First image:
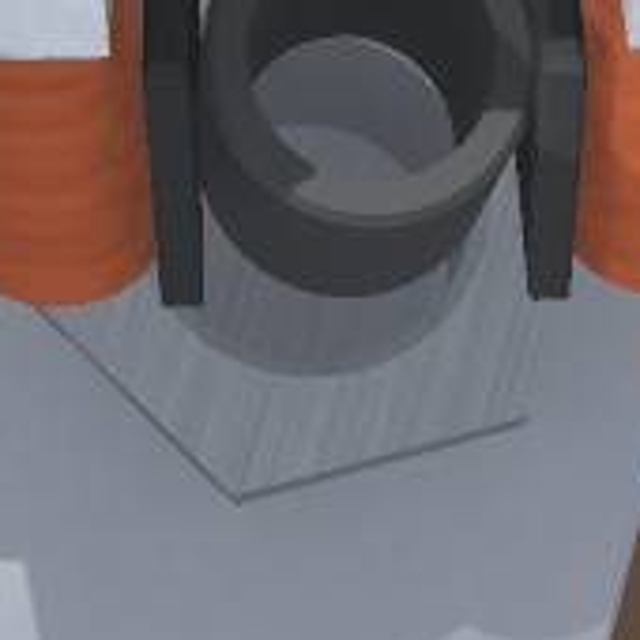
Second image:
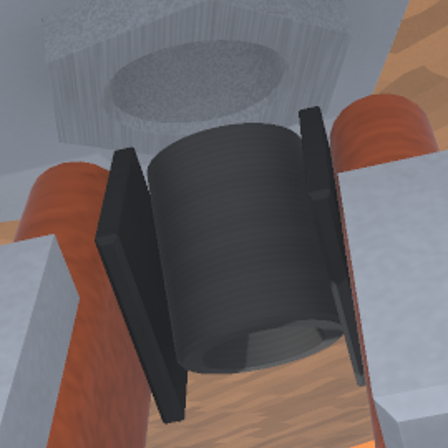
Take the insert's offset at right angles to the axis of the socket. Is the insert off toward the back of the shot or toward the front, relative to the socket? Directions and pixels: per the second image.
Toward the front

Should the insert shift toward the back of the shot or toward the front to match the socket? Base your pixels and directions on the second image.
Toward the back

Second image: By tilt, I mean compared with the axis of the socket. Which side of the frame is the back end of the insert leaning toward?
Right

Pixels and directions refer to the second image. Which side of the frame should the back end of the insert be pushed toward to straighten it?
Left

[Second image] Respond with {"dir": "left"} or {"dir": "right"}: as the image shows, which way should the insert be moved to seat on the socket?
{"dir": "left"}
